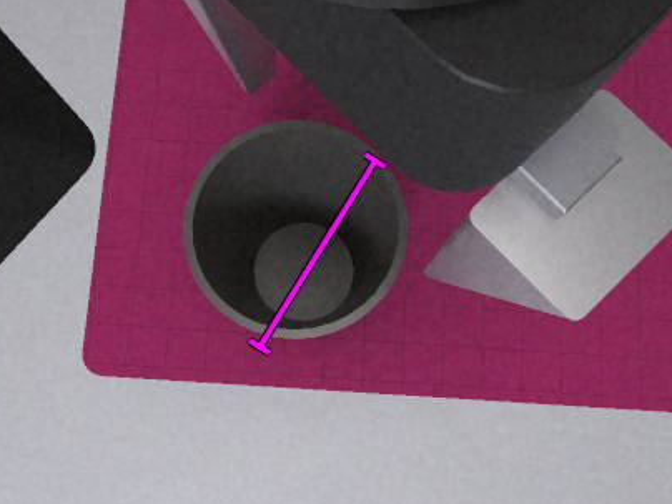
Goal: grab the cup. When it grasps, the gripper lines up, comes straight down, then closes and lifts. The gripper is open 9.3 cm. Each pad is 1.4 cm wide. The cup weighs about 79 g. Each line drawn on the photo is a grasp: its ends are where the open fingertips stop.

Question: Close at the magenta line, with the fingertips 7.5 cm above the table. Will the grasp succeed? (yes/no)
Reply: yes
